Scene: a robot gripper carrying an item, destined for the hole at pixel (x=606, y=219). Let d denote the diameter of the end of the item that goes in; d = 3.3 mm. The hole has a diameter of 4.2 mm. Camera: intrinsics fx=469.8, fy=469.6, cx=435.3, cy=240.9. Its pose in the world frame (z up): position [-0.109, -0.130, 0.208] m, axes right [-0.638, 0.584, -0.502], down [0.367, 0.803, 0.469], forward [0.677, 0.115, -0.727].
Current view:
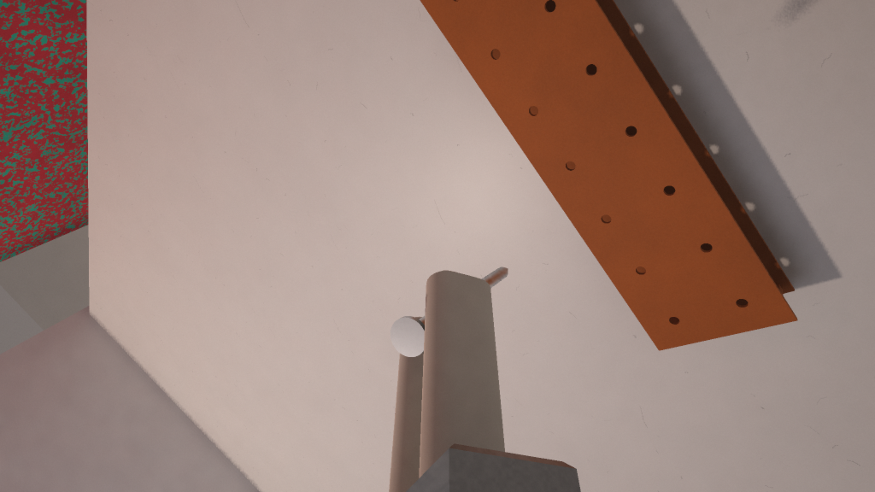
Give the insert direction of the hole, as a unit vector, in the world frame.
[0.00, 0.00, -1.00]
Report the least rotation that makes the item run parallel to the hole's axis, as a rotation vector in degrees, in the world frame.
[-14, 16, 0]
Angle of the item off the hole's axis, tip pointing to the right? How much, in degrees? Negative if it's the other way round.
-3
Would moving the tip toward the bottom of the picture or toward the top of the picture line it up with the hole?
down
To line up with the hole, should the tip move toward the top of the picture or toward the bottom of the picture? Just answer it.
down
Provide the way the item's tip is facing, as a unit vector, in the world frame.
[0.28, 0.23, -0.93]
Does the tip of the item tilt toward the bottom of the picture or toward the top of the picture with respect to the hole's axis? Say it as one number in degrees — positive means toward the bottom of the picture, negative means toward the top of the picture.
21
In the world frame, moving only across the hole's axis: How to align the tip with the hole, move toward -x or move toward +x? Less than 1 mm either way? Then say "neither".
+x
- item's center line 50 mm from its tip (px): [433, 319]
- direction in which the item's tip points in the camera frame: [0.43, -0.15, 0.89]
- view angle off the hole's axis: 29°
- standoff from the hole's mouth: 80 mm
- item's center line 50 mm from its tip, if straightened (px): [416, 388]
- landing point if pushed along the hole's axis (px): [582, 170]
